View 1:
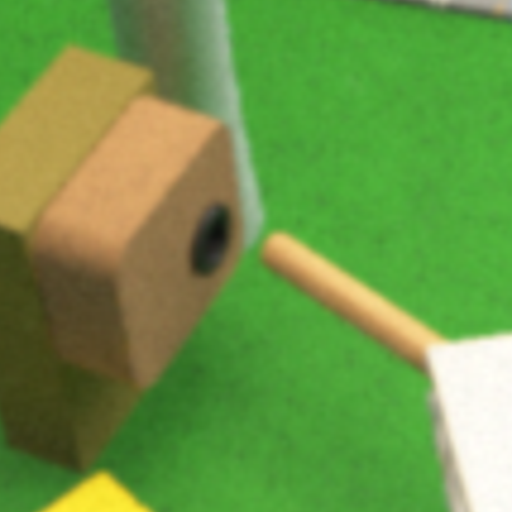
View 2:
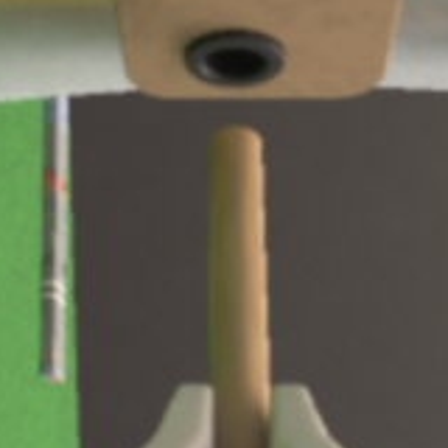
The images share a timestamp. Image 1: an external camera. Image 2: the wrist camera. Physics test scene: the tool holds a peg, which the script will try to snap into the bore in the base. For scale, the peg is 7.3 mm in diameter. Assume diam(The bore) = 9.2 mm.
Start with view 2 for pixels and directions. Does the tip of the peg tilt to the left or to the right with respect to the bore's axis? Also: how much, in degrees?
Left, 0.6°
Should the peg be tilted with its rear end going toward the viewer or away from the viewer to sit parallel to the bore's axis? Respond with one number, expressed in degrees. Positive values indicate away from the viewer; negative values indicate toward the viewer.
17.4
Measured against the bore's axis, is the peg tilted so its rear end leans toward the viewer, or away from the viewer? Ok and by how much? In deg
Toward, 17.4°
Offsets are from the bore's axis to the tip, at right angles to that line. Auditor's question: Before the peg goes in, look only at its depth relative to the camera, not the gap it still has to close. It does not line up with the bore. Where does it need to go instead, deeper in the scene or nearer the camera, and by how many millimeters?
Nearer the camera, 3 mm
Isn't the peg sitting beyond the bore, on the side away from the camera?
Yes
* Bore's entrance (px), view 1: [215, 241]
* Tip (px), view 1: [273, 250]
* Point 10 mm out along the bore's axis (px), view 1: [260, 256]
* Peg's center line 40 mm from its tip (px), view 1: [423, 351]
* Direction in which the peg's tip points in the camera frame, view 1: [-0.75, -0.55, 0.37]
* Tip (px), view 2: [235, 144]
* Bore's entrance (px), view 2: [234, 64]
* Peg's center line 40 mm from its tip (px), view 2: [239, 373]
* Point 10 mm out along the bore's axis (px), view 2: [235, 127]
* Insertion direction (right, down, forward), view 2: [-0.01, -0.95, 0.32]
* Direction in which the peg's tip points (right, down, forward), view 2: [-0.02, -0.81, 0.59]
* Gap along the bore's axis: 11 mm
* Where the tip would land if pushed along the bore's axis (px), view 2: [234, 74]
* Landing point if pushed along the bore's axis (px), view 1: [222, 232]
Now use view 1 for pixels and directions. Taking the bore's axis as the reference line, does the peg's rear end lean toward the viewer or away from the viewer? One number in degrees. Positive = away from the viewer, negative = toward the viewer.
-11.9
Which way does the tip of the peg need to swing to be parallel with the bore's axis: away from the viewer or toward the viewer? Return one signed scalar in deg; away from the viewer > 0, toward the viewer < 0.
-11.9
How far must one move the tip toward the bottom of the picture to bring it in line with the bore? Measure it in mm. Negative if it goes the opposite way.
2
